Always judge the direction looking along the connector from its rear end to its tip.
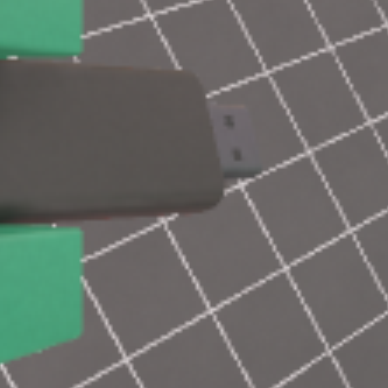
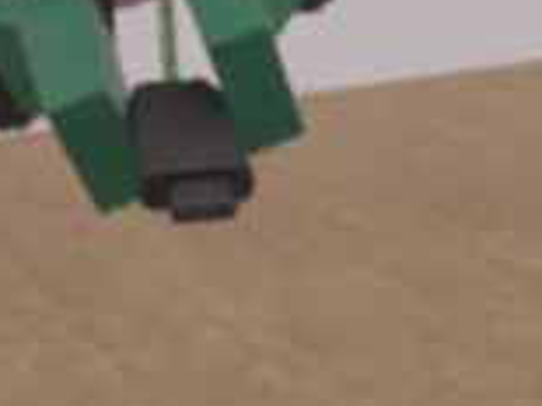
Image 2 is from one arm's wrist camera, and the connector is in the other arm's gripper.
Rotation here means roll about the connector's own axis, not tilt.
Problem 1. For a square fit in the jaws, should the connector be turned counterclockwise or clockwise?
Clockwise
